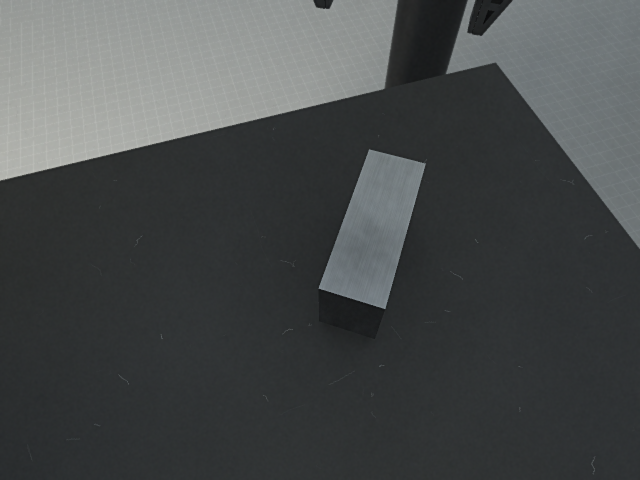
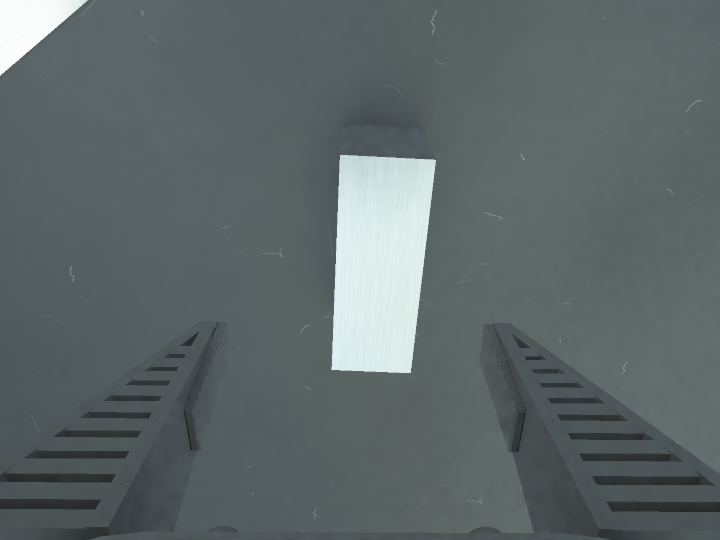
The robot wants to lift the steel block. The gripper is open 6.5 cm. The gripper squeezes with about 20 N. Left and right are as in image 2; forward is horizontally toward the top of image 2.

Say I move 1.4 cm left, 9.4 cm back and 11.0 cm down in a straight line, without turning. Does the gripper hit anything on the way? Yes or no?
No
